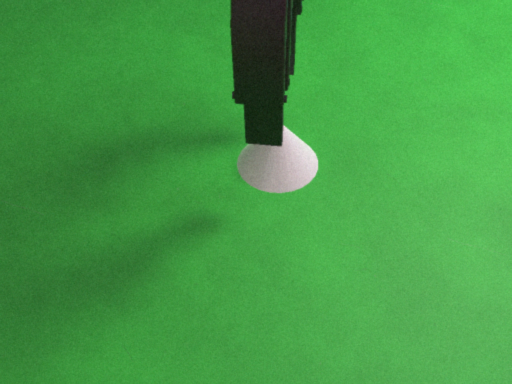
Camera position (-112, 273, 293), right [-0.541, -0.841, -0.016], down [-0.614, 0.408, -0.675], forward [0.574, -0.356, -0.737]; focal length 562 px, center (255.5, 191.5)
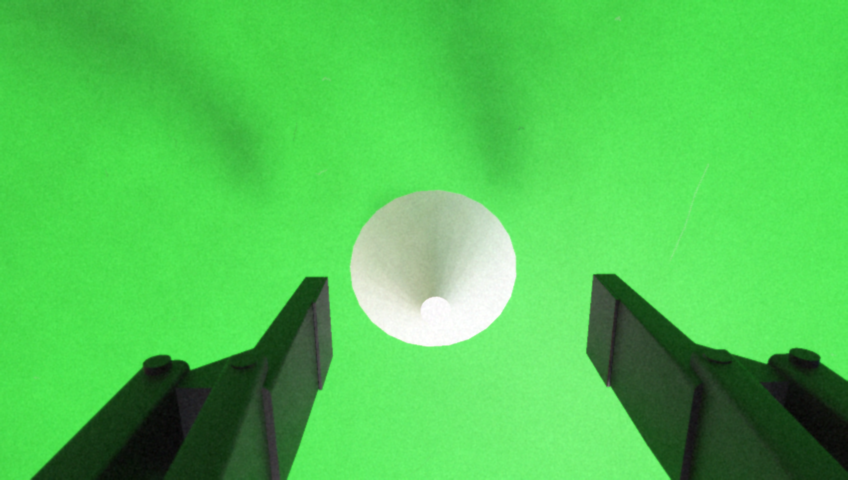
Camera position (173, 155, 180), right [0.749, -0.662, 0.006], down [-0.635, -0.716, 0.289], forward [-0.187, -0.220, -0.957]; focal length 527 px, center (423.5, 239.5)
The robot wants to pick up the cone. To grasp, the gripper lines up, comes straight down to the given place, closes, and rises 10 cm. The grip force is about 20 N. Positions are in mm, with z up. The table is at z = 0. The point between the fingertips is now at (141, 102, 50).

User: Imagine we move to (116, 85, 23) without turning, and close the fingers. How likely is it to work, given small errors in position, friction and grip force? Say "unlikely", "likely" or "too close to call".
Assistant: unlikely
